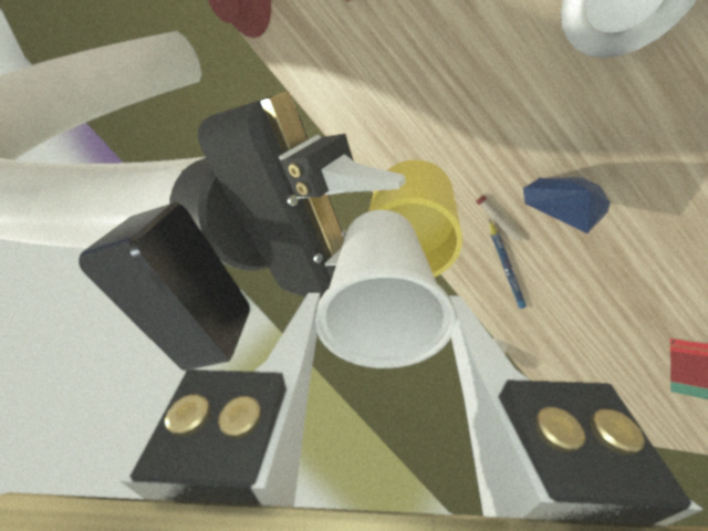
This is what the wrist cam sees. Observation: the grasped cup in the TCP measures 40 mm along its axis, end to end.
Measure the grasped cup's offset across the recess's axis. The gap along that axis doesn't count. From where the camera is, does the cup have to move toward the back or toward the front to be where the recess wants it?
back

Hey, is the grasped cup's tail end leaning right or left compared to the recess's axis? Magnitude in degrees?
Right, 7°

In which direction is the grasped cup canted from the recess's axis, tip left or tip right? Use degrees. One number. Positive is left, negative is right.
7

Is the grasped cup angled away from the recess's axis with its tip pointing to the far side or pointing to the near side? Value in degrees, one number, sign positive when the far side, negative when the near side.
0

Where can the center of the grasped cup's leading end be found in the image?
[380, 241]

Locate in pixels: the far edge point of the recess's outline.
[405, 277]

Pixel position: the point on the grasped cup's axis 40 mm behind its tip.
[384, 326]

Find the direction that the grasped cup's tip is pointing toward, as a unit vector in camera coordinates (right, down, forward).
[0.04, -0.61, 0.79]

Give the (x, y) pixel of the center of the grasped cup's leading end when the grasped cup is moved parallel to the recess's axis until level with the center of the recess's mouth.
[382, 231]

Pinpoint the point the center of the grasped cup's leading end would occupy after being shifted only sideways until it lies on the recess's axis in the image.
[410, 253]

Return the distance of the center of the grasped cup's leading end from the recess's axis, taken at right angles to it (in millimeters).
11.9 mm
